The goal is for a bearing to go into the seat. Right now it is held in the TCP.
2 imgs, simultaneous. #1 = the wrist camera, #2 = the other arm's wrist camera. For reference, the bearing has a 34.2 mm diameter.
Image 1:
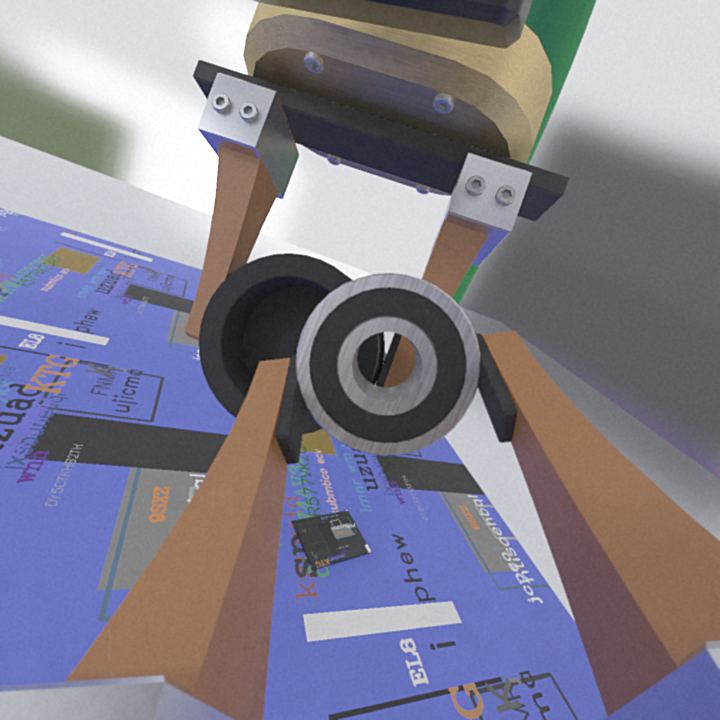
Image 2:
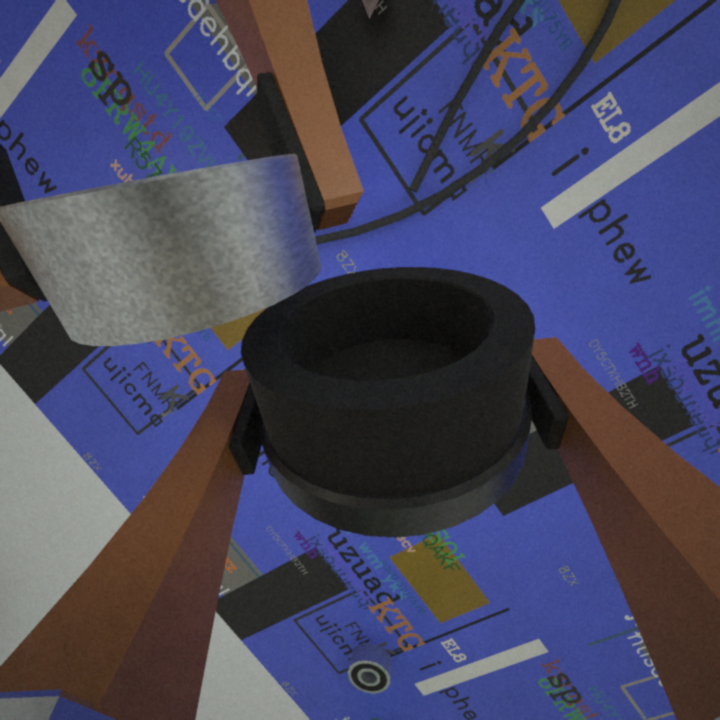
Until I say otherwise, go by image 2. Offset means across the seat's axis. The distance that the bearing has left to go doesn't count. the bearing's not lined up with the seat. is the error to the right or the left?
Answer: to the left

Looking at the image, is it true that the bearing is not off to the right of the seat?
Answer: Yes

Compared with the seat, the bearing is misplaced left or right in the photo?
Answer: Left

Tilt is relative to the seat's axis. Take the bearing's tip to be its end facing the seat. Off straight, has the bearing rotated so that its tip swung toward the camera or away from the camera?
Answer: Toward the camera

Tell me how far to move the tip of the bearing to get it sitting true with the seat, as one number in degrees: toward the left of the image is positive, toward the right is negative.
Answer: 2°

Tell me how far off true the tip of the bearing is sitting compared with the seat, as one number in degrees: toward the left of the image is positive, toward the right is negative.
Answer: -2°

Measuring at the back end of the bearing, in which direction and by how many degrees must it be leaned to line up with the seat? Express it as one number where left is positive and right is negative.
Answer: -2°
